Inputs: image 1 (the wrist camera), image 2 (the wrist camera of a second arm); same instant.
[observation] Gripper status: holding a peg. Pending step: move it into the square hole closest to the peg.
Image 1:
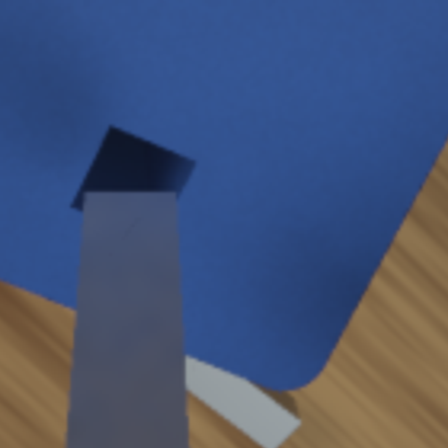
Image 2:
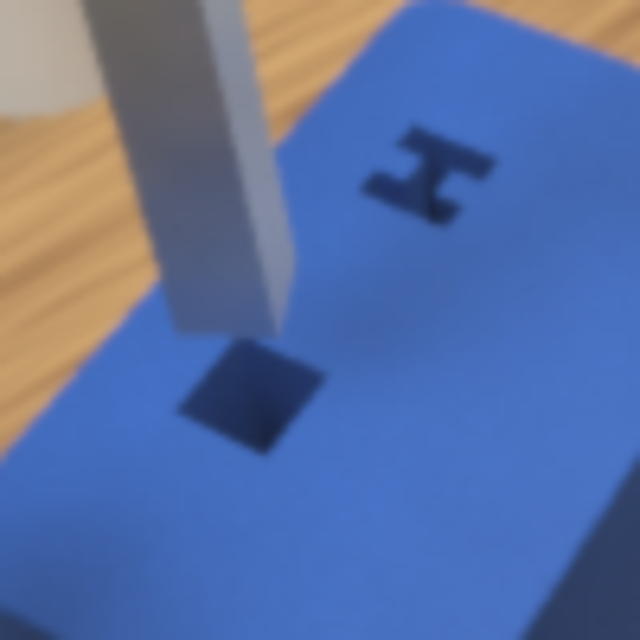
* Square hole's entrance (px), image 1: [133, 184]
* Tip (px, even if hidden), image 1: [130, 231]
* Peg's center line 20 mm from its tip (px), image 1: [129, 343]
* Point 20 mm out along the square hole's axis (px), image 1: [143, 274]
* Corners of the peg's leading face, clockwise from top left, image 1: [89, 194], [171, 194], [170, 268], [90, 268]
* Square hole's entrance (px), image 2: [252, 393]
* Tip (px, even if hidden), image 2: [238, 301]
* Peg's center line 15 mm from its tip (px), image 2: [206, 173]
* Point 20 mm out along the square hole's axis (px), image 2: [217, 246]
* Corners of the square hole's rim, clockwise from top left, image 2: [239, 333], [329, 375], [265, 457], [173, 411]
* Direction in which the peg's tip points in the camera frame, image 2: [0.08, 0.68, 0.73]
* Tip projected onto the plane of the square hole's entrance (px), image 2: [257, 386]
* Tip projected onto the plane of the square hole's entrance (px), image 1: [125, 181]

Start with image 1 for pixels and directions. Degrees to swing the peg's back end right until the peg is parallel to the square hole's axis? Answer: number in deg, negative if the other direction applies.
+2.9

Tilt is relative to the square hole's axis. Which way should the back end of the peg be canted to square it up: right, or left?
It should be canted right.

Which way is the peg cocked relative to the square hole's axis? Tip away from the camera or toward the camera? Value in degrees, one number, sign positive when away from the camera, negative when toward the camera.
-1.3

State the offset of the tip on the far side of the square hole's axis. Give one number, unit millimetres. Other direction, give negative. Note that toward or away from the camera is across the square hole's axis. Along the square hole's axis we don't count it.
-0.4

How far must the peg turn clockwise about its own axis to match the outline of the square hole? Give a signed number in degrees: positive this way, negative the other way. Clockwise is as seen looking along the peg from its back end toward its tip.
+25.3

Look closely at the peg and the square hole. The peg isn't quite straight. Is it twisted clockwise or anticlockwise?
anticlockwise

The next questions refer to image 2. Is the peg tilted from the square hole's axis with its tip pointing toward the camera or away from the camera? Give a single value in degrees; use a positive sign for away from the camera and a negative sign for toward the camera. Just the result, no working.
-3.2
